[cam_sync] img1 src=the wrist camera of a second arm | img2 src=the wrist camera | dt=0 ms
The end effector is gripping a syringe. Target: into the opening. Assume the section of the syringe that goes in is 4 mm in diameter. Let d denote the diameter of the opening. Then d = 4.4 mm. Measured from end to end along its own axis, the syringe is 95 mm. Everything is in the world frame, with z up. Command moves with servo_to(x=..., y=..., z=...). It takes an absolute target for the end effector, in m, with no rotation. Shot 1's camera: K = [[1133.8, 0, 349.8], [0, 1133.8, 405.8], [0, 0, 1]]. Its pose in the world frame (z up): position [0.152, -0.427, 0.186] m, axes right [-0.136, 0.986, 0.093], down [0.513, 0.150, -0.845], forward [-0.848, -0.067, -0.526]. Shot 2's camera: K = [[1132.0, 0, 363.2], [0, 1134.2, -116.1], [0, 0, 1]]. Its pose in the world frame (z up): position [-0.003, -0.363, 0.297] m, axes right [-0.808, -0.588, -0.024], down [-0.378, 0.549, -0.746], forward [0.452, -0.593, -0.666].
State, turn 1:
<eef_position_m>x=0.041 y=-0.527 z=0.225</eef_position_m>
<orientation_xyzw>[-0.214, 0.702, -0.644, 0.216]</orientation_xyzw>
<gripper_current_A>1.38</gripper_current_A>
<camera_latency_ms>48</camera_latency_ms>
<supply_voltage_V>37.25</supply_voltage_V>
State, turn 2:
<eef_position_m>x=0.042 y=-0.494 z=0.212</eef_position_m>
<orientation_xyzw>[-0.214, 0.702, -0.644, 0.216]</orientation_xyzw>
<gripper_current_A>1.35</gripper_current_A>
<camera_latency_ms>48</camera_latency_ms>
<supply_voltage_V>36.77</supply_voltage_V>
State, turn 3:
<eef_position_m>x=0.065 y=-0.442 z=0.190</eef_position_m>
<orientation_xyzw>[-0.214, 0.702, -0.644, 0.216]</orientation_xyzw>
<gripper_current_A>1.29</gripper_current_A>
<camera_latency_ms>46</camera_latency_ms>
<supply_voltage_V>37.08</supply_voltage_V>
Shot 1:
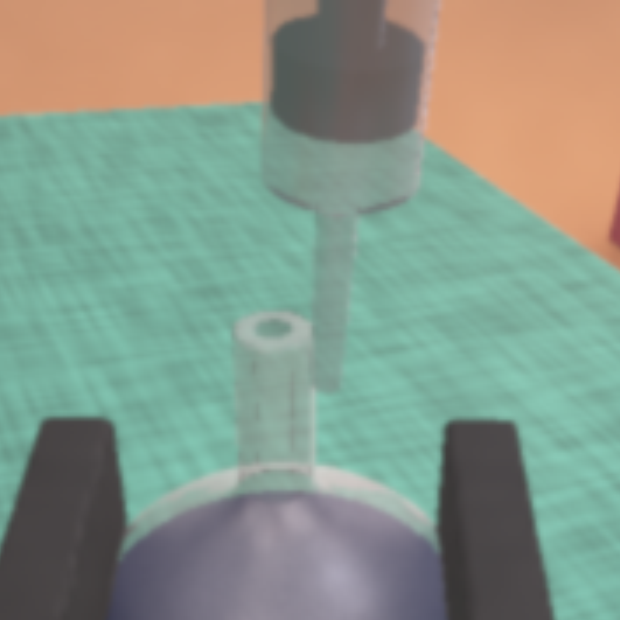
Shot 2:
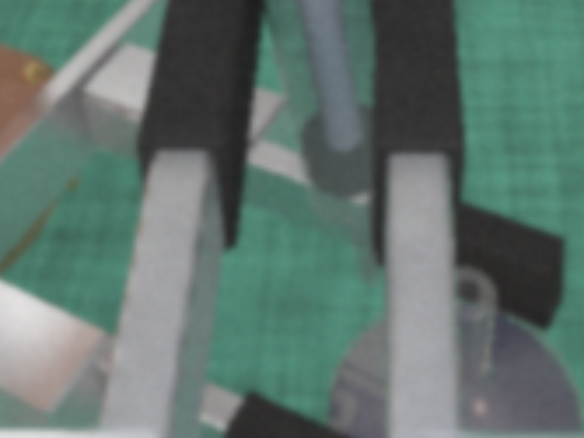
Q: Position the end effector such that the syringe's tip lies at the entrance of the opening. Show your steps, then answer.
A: Now at x=0.065 y=-0.442 z=0.190
Move by x=-0.014 y=-0.008 z=-0.002
x: 0.065 - 0.014 = 0.051
y: -0.442 - 0.008 = -0.450
z: 0.190 - 0.002 = 0.188
So: servo_to(x=0.051, y=-0.450, z=0.188)

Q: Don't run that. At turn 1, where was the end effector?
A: x=0.041 y=-0.527 z=0.225

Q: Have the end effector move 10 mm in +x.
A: servo_to(x=0.075, y=-0.442, z=0.190)
